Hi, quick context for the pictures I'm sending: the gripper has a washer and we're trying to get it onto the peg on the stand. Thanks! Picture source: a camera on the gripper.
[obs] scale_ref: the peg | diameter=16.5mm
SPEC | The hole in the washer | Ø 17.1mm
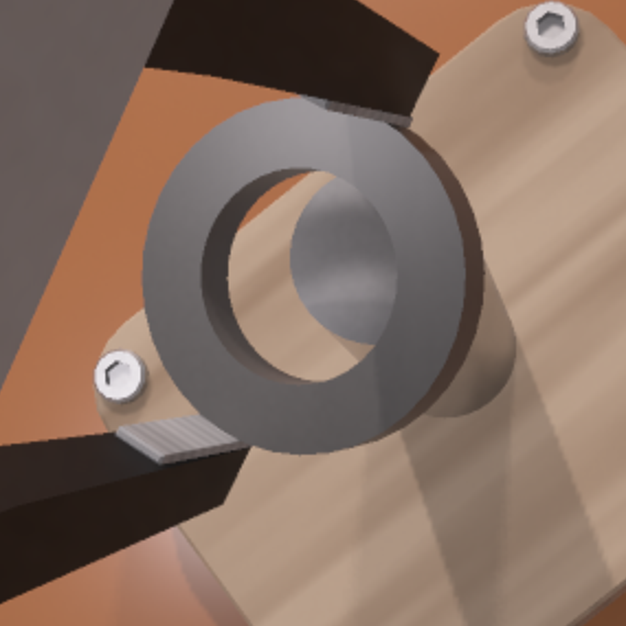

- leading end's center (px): (321, 276)

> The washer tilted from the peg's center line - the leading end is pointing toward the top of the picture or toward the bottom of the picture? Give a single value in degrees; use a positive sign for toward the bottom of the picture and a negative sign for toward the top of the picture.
-11

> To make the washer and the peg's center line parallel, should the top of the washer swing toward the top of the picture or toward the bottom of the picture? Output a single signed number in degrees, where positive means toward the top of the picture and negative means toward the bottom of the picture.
+11
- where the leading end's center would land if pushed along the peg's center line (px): (347, 306)

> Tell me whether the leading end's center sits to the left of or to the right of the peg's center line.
left
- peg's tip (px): (380, 253)

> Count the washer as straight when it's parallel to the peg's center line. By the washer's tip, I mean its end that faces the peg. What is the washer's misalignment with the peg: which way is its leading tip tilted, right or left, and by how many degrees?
Right, 14 degrees
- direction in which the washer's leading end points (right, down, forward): [0.44, 0.00, 0.90]

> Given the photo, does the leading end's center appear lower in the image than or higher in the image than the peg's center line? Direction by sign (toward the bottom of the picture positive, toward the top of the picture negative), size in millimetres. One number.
+4.6

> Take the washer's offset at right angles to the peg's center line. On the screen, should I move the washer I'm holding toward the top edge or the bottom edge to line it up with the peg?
top
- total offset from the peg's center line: 5.5 mm
